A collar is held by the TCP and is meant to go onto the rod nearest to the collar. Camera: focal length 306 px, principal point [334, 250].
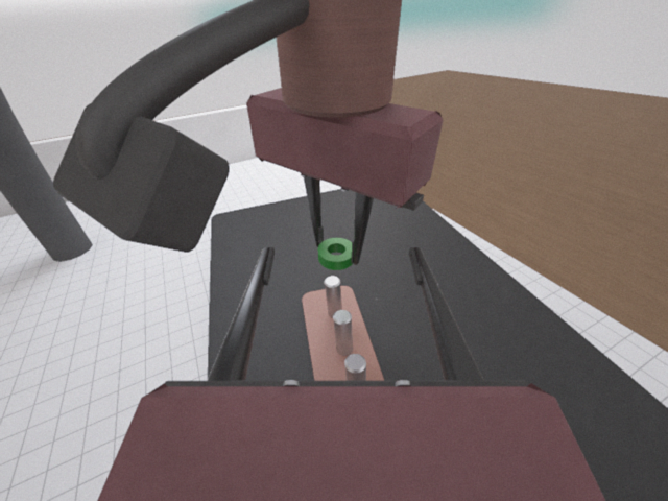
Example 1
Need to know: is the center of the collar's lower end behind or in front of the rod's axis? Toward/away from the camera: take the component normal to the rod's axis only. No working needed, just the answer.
In front
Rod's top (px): [332, 280]
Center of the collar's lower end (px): [336, 258]
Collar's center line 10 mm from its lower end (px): [336, 249]
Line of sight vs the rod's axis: 47°
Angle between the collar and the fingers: 0°
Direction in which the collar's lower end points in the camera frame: [0.01, 0.77, 0.64]
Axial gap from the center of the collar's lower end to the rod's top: 29.6 mm
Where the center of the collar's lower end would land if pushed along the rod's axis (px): [338, 283]
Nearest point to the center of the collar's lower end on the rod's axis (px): [329, 255]
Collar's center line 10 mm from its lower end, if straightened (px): [335, 248]
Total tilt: 4°
